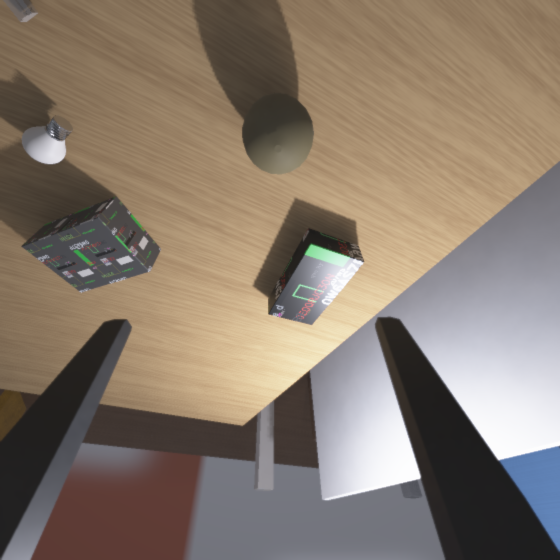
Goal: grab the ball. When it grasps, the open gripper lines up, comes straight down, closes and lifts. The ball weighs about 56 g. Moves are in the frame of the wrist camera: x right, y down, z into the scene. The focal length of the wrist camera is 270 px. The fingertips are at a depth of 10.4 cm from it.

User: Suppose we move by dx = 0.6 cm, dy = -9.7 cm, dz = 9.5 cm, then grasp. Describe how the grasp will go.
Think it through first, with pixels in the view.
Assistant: Open fingertips: [210, 170] and [338, 169]
Their height above the table: 6.2 cm
Way in: clear.
Between the pads: nothing. They close 0.7 cm short of it.
Answer: The fingers miss it, and close on air.
